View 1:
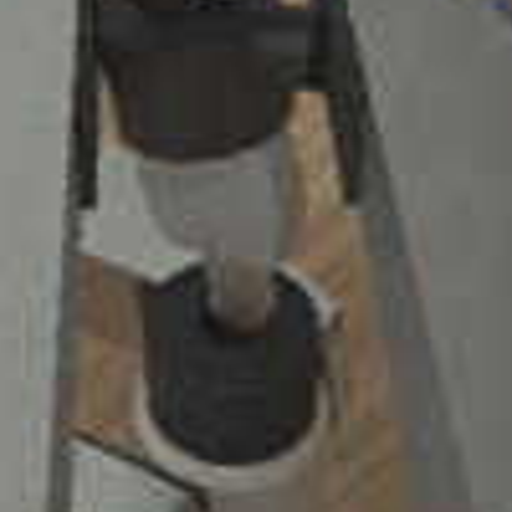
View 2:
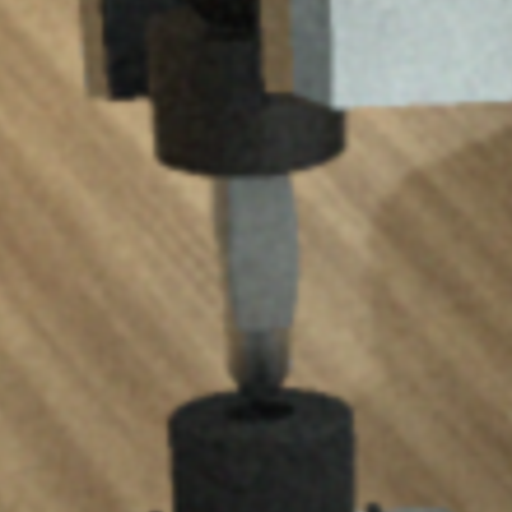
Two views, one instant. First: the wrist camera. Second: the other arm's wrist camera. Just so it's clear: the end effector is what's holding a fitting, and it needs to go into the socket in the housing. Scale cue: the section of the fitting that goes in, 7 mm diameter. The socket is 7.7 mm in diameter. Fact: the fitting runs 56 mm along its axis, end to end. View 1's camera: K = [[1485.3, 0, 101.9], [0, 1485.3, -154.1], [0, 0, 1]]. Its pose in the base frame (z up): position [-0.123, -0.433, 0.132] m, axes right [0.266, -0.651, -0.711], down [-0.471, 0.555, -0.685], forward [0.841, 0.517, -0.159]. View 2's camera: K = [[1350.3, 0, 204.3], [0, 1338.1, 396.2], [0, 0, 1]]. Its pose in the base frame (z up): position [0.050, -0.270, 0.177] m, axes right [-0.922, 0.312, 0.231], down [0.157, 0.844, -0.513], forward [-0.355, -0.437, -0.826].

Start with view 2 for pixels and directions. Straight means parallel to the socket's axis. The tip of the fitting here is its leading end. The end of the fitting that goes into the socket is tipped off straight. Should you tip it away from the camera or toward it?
toward
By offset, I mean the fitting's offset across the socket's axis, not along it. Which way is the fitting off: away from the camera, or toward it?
away
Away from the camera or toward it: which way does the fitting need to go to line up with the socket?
toward
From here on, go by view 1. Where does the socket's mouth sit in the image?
(230, 319)
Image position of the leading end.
(248, 321)
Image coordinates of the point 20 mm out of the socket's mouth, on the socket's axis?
(230, 180)
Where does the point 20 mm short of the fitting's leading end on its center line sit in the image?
(217, 168)
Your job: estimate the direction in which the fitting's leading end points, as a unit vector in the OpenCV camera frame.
[0.20, 0.91, 0.36]
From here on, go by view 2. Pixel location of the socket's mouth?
(260, 411)
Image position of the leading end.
(260, 393)
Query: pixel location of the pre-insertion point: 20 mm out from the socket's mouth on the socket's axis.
(251, 225)
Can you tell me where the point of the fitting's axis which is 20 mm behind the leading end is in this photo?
(253, 218)
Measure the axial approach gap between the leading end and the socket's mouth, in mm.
1 mm
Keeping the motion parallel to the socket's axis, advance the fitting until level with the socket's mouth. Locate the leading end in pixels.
(260, 405)
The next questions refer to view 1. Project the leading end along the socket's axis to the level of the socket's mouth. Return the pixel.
(248, 330)
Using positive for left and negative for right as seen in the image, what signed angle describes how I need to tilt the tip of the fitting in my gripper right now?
9°
